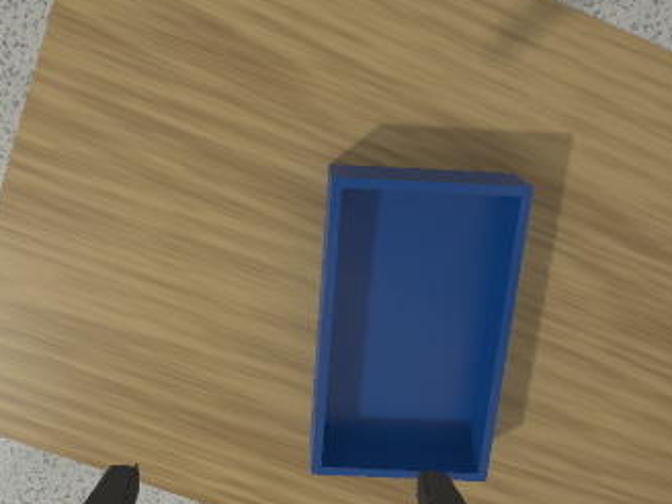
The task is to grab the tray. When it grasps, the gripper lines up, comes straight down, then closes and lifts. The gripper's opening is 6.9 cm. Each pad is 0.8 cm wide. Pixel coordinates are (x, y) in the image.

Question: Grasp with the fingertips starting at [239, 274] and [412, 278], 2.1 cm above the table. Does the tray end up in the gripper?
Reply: Yes
